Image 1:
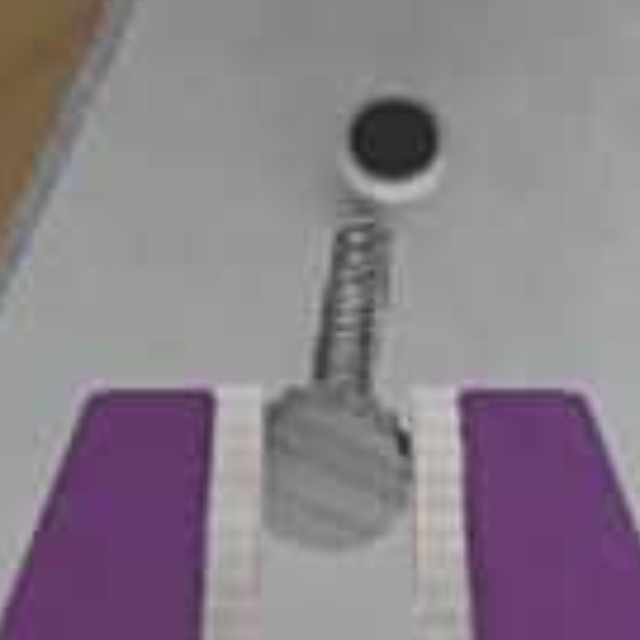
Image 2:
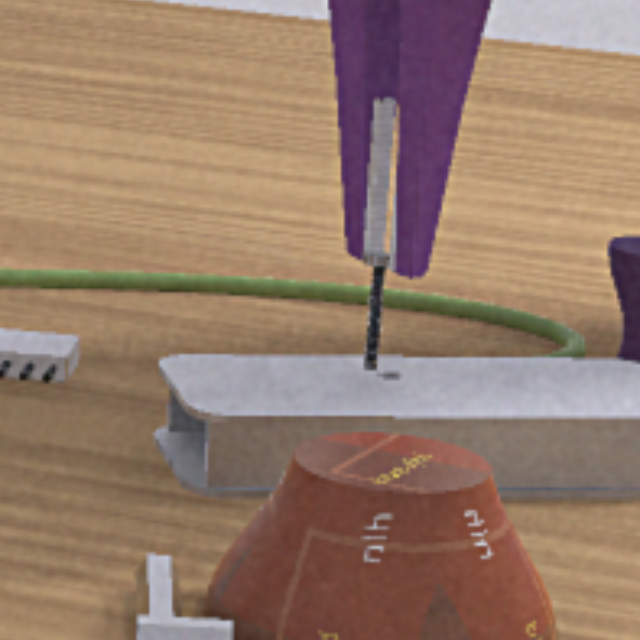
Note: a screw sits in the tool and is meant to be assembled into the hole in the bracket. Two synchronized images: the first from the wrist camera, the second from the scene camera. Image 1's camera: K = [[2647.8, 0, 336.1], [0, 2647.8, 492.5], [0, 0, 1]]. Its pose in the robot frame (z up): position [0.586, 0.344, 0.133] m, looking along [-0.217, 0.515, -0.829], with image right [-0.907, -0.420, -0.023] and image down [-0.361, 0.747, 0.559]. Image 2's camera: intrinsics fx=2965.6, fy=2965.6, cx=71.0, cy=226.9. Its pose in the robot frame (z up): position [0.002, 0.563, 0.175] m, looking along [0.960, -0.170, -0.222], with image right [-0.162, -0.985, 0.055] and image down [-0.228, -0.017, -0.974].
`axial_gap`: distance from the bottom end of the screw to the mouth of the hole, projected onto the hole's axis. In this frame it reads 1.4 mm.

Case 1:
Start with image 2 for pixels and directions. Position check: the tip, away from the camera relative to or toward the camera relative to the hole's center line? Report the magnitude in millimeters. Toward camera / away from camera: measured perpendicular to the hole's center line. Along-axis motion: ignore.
2 mm toward

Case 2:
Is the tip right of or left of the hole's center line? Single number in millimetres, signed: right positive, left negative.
-4

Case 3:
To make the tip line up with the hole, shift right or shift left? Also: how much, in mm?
4 mm right

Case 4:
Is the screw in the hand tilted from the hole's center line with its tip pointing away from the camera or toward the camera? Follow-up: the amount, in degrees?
5 degrees toward

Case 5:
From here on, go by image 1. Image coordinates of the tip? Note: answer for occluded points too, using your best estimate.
(364, 241)

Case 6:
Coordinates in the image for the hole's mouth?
(393, 148)

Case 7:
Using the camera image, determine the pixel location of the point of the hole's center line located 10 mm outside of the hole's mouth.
(392, 248)

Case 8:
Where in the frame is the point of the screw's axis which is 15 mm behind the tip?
(340, 384)

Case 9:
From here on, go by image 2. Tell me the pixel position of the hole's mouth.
(390, 375)

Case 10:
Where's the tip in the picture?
(370, 369)

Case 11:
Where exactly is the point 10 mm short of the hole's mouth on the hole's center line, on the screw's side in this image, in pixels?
(394, 327)

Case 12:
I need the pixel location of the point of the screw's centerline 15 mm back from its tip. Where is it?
(376, 296)

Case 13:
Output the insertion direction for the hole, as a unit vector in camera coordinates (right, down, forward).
[-0.05, 0.97, 0.22]

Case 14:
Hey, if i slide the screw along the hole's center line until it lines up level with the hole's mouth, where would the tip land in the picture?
(369, 375)

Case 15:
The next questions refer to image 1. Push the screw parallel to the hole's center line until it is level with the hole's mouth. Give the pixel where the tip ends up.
(365, 228)
